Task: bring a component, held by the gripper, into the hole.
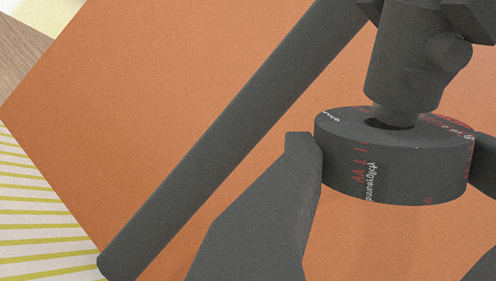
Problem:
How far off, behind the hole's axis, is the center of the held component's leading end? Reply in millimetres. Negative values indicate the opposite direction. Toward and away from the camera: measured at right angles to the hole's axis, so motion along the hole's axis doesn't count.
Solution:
2.2

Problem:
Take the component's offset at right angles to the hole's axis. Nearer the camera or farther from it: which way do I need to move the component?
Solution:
Nearer the camera.

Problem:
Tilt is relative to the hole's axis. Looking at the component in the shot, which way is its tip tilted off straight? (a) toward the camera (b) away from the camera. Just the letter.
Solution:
b

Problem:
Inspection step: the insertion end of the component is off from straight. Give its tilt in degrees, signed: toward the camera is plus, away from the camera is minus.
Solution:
-11°

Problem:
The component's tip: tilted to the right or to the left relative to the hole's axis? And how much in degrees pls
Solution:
8 degrees left

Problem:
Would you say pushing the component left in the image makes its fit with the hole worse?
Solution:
No

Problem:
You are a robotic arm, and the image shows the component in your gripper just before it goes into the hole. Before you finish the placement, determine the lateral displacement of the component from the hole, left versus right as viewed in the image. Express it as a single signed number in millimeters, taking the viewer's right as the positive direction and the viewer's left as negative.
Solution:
+1.3 mm

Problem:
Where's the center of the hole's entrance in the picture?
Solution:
(388, 123)

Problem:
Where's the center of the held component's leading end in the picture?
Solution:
(393, 116)

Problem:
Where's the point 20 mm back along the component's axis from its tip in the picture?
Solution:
(413, 52)

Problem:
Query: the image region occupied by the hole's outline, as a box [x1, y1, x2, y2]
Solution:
[363, 117, 414, 130]

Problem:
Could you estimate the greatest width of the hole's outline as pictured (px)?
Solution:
51

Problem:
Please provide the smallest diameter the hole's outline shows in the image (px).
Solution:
12

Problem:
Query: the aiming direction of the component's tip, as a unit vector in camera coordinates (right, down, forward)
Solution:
[-0.09, 0.85, 0.52]

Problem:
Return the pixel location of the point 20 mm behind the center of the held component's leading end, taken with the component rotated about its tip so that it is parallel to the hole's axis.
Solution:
(402, 48)

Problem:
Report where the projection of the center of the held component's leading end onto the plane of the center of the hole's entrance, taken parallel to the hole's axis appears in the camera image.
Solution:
(393, 122)
